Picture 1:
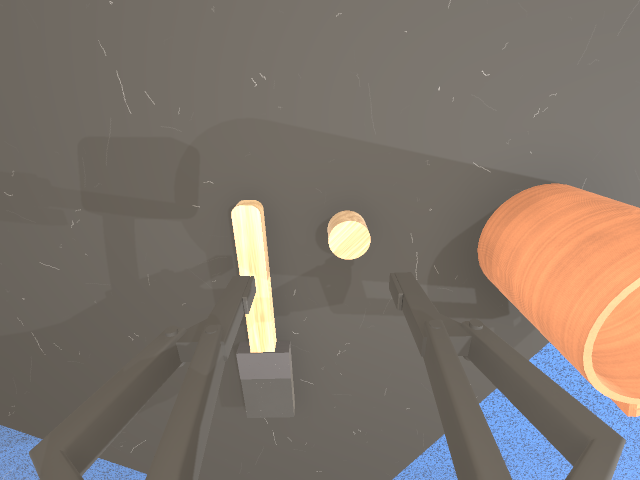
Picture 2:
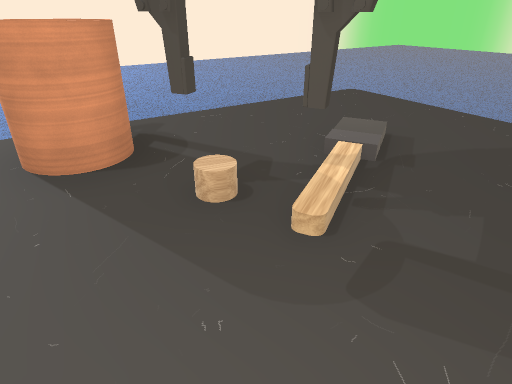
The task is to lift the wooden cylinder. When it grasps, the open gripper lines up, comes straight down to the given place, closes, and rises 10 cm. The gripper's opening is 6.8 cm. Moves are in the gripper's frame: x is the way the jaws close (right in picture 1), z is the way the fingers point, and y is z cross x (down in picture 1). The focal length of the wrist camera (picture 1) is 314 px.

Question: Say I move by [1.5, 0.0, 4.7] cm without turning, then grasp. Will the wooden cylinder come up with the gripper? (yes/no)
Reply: yes

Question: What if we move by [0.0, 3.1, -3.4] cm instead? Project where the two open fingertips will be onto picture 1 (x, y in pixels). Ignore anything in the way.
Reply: [249, 382] and [400, 379]

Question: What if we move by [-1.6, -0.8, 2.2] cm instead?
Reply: [232, 251] and [352, 249]
